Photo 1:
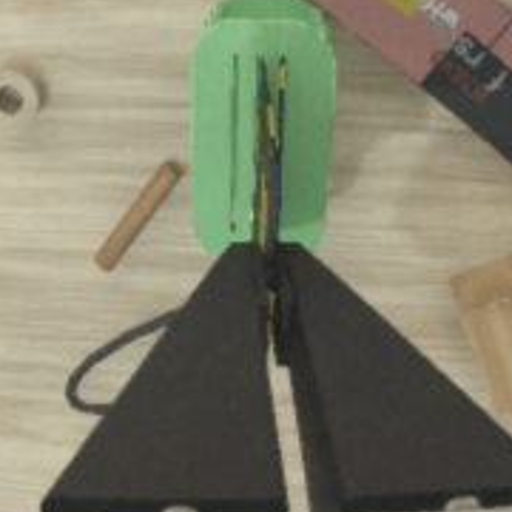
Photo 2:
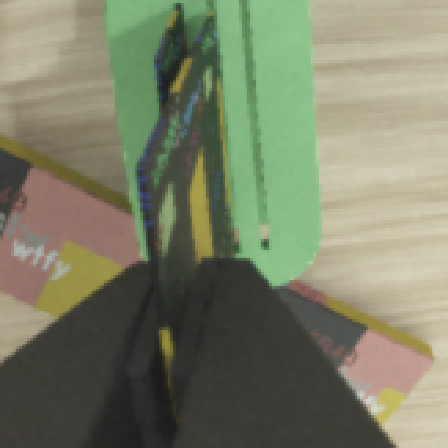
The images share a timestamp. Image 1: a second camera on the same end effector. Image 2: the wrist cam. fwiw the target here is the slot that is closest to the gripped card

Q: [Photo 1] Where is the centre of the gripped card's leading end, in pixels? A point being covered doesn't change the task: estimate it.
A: (258, 146)
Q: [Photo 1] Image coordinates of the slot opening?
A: (256, 147)
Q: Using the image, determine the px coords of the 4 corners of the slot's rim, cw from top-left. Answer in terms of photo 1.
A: (256, 57), (262, 57), (257, 230), (251, 230)
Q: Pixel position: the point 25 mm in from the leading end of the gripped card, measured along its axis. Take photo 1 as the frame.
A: (260, 183)
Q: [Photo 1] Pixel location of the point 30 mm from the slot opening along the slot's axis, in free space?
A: (252, 193)
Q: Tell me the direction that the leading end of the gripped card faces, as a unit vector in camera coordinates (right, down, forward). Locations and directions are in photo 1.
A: [0.04, -0.51, 0.86]
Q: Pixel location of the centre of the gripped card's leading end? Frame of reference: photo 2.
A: (222, 143)
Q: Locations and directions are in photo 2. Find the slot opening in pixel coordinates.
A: (223, 132)
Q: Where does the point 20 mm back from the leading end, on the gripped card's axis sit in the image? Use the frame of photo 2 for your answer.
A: (216, 180)
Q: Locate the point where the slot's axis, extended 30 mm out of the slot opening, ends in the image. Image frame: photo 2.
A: (225, 187)
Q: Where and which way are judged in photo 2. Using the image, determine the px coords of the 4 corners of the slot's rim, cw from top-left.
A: (206, 2), (215, 1), (241, 250), (232, 251)
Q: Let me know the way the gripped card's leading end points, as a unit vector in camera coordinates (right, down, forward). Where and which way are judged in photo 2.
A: [-0.08, -0.48, 0.87]
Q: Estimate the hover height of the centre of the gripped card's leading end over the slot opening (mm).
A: 2.3
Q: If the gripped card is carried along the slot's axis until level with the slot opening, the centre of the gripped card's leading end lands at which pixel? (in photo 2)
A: (222, 140)
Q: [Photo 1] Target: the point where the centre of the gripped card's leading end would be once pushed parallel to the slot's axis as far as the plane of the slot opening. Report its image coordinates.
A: (258, 143)
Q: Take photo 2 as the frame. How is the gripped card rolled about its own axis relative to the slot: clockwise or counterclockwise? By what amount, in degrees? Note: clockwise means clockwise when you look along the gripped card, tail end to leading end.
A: 1° clockwise
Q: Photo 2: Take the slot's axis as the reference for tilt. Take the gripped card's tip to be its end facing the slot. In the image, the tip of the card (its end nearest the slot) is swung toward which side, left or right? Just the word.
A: right
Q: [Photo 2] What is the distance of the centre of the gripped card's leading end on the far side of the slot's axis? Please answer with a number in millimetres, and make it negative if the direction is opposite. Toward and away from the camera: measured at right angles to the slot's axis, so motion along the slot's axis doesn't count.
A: 1.6
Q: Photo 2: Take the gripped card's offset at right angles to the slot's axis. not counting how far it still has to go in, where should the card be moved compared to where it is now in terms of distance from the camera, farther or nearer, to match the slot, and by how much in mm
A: nearer, 1.6 mm
